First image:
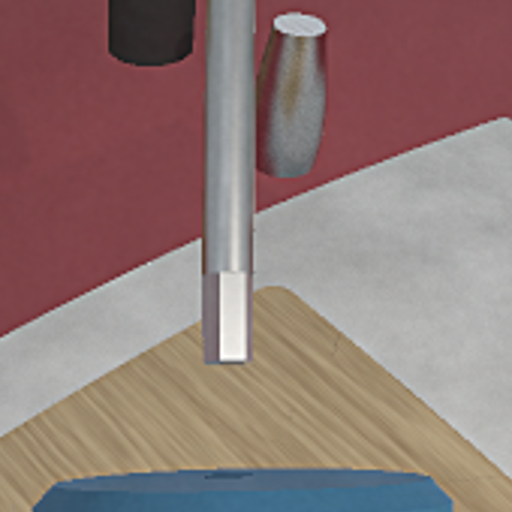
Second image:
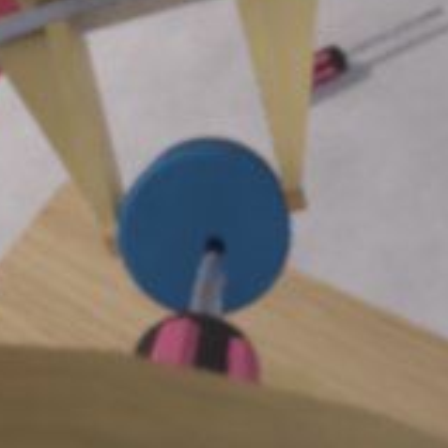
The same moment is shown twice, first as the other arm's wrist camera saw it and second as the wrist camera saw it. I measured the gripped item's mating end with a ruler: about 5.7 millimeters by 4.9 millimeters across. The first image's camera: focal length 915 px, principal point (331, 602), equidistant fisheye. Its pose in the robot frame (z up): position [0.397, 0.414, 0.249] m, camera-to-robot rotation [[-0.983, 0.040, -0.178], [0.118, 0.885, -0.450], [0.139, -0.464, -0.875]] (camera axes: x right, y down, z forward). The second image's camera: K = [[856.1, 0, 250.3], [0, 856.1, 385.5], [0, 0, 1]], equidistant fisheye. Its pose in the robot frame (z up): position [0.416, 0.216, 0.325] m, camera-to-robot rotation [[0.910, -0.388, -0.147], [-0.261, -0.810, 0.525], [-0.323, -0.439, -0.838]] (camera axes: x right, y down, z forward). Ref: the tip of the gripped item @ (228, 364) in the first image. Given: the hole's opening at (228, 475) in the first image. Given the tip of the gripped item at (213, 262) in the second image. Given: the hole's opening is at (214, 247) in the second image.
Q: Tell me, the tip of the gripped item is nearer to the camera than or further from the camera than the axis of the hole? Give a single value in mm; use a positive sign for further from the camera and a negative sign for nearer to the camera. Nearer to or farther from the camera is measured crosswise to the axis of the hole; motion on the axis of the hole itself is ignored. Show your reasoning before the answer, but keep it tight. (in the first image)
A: Tip at (228, 364), hole at (228, 475)
Gap along the axis ≈ 12.2 mm
Pushed straight in, it lands at (229, 475)
Its miss has a component of 0.7 px further from the camera
Scale that way ≈ 0.5 px/mm
Offset = 0.7 / 0.5 = 1.4 mm
So: 1.4
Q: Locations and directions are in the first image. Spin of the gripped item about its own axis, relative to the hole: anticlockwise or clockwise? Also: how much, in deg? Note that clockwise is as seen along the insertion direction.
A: Unclear from this view: probably between 32 degrees clockwise and 4 degrees clockwise. I'd look again from closer, or from another side.
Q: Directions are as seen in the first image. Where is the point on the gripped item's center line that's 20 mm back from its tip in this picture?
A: (228, 189)
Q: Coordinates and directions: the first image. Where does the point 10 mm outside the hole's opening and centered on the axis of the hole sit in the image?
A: (227, 384)
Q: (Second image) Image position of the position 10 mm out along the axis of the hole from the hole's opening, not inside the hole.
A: (212, 255)
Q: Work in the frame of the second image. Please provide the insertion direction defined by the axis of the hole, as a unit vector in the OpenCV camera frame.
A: [0.00, -0.36, 0.93]
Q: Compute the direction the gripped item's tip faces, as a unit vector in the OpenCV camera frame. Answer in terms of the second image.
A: [0.00, -0.36, 0.93]
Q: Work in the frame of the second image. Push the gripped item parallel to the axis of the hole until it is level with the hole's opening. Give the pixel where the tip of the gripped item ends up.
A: (215, 252)
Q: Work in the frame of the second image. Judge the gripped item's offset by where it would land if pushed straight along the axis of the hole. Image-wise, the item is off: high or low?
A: Low
